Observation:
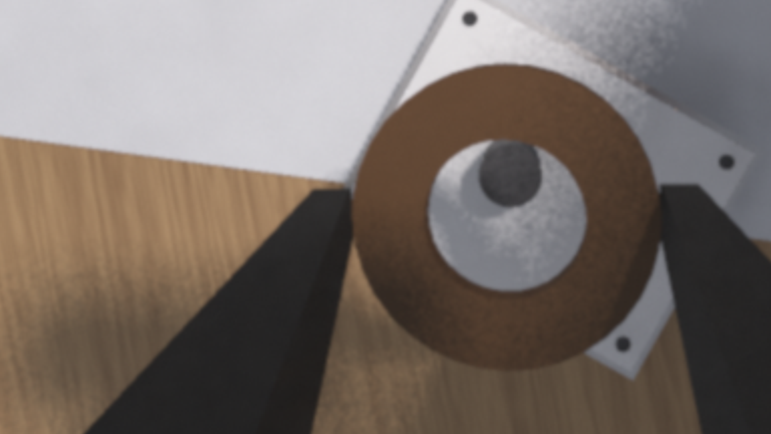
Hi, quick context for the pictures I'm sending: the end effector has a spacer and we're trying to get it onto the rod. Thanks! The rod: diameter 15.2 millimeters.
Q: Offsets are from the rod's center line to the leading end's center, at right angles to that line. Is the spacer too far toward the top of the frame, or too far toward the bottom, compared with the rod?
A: Too far toward the top
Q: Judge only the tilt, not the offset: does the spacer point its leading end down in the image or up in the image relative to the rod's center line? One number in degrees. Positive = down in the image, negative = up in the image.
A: -4
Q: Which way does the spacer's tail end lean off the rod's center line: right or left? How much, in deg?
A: left, 4°
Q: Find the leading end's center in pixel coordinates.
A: x=507, y=213
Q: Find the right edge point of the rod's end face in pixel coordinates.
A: x=542, y=175
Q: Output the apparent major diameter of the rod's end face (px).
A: 64 px
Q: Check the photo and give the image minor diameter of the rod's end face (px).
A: 63 px
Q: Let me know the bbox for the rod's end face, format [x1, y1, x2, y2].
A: [478, 144, 542, 207]
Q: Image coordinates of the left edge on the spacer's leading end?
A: x=358, y=210
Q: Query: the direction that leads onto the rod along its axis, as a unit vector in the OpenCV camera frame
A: [0.02, -0.02, 1.00]
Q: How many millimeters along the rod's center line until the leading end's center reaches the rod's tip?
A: Unclear when looking along the axis: roughly 86 to 112 mm. A side view would help.
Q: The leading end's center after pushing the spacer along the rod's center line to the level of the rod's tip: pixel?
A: x=510, y=152
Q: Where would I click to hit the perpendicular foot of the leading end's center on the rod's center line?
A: x=506, y=251
